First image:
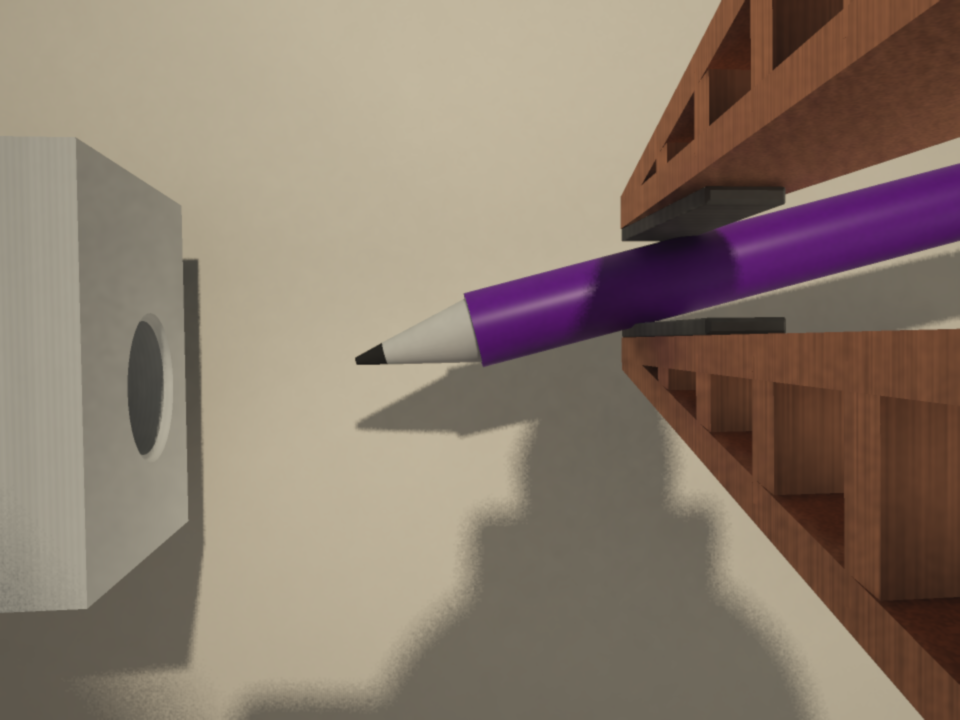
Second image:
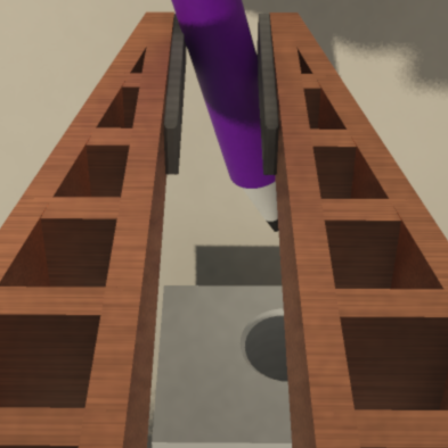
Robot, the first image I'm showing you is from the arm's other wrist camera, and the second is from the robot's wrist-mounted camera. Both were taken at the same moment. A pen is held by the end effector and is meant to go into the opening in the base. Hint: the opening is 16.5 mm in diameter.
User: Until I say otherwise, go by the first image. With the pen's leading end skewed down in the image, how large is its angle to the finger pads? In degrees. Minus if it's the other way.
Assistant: 14

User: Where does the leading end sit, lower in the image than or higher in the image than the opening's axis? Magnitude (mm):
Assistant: 3 mm higher

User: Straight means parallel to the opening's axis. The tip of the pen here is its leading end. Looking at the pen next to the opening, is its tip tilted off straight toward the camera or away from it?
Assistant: Its tip is tilted off away from the camera.

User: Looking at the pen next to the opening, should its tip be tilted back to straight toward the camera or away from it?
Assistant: Its tip should be tilted back toward the camera.

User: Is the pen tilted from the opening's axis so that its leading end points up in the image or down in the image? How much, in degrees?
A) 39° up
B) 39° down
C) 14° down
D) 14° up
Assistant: C

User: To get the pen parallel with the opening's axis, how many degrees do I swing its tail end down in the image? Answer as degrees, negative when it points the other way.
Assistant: 14

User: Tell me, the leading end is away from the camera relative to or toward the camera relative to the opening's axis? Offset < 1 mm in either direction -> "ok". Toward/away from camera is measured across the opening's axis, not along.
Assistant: away

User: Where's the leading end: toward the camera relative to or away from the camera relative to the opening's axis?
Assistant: away
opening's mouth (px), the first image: (152, 387)
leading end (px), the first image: (355, 361)
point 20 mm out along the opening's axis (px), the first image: (317, 384)
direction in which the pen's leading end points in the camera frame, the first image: [-0.97, 0.26, -0.03]
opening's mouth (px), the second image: (286, 344)
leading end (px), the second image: (276, 229)
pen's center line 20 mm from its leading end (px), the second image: (252, 152)
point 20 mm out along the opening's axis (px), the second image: (291, 270)
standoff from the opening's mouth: 25 mm
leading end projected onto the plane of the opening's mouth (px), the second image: (271, 320)
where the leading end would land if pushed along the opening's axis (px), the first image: (165, 364)
